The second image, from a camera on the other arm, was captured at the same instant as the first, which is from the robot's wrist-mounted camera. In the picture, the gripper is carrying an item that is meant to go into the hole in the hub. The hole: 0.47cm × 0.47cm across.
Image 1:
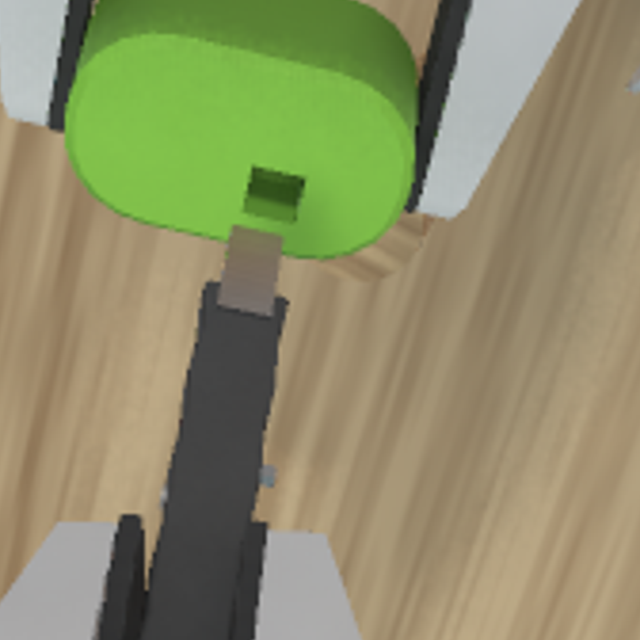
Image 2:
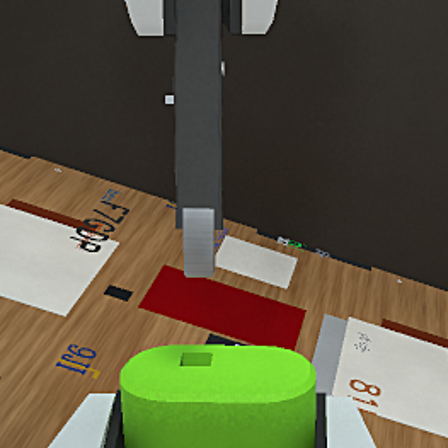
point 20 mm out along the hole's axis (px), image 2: (191,236)
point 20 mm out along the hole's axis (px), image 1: (258,317)
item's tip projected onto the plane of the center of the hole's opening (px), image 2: (203,370)
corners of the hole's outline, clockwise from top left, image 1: (252,165), (306,178), (295,225), (241,212)
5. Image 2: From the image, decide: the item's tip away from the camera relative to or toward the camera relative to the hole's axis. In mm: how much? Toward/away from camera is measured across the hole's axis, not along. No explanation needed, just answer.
toward, 3.8 mm
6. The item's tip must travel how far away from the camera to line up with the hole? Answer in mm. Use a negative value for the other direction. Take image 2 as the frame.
+3.8
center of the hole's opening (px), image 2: (196,359)
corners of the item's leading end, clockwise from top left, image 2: (188,272), (213,273), (211,277), (186,277)
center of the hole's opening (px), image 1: (273,195)
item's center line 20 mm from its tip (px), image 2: (198,133)
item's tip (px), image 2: (199,275)
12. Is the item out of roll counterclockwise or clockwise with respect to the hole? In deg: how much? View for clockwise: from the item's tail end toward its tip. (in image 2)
counterclockwise, 1 degree
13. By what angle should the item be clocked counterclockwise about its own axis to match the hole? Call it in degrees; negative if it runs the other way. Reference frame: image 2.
-1
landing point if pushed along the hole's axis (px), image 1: (266,155)
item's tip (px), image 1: (254,246)
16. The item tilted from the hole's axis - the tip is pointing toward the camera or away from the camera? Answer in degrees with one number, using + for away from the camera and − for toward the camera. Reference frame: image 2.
-12
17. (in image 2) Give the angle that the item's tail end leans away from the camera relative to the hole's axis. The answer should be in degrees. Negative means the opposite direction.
+12
